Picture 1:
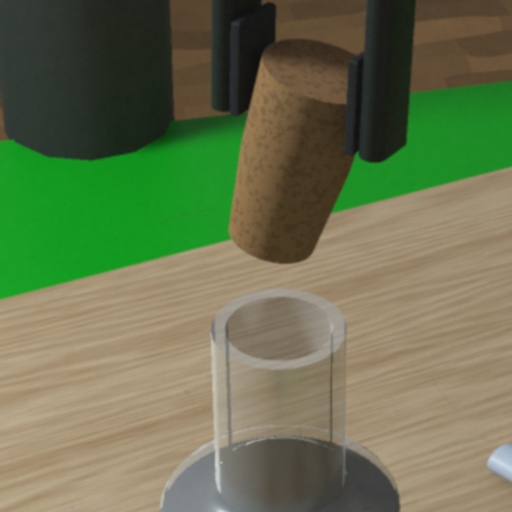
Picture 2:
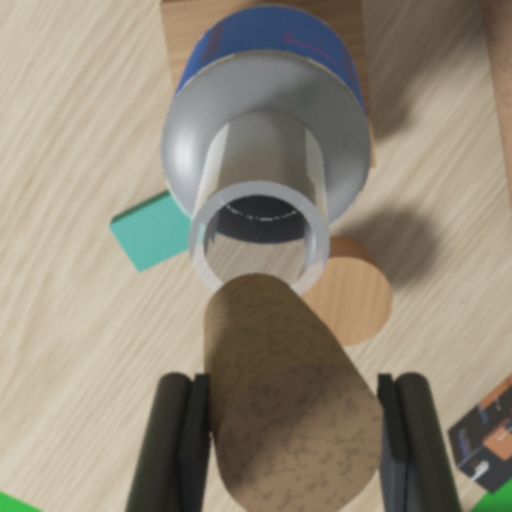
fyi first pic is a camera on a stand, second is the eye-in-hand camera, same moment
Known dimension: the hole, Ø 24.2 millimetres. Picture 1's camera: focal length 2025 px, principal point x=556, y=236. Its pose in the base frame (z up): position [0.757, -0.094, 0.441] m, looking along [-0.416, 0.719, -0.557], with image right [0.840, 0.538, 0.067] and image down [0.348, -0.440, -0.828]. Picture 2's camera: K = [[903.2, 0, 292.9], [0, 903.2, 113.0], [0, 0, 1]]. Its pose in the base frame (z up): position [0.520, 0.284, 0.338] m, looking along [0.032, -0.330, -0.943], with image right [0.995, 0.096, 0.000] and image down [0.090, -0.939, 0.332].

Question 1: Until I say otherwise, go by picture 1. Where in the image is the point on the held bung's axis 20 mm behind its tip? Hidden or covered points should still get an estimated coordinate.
x=294, y=162
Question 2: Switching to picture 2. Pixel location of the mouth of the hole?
x=258, y=245
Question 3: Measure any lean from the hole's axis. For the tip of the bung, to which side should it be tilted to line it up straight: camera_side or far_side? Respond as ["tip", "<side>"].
["tip", "camera_side"]
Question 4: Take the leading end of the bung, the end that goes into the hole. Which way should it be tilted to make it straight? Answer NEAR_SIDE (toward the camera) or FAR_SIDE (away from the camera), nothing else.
NEAR_SIDE
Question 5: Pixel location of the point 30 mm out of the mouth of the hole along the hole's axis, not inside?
x=253, y=322
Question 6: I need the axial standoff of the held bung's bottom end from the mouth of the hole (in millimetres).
25.9
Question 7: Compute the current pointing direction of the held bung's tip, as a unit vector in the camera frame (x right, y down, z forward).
[-0.21, -0.19, 0.96]
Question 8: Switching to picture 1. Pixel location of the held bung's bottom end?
x=271, y=237
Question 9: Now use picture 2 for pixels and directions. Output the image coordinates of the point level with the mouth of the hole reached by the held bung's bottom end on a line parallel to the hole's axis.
x=258, y=254
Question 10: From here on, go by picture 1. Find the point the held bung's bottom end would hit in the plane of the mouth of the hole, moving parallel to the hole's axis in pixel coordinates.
x=273, y=332
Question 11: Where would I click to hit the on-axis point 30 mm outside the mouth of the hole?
x=277, y=217
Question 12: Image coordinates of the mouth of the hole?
x=279, y=328
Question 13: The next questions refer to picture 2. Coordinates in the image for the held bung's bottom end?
x=253, y=320
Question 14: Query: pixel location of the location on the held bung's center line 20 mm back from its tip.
x=273, y=369
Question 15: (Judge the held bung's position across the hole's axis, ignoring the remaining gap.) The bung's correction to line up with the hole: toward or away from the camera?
Toward
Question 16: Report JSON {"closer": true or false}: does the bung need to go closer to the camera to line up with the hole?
{"closer": true}
